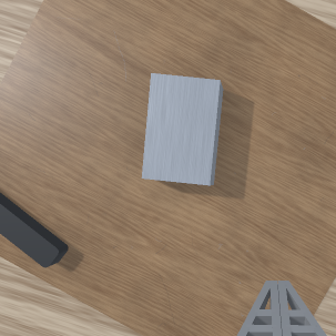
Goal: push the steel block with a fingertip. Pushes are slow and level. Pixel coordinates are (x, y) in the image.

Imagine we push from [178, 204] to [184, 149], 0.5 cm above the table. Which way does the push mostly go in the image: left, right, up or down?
up

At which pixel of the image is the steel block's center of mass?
[184, 131]

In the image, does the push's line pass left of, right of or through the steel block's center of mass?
Through it

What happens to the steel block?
It slides along with almost no turn.
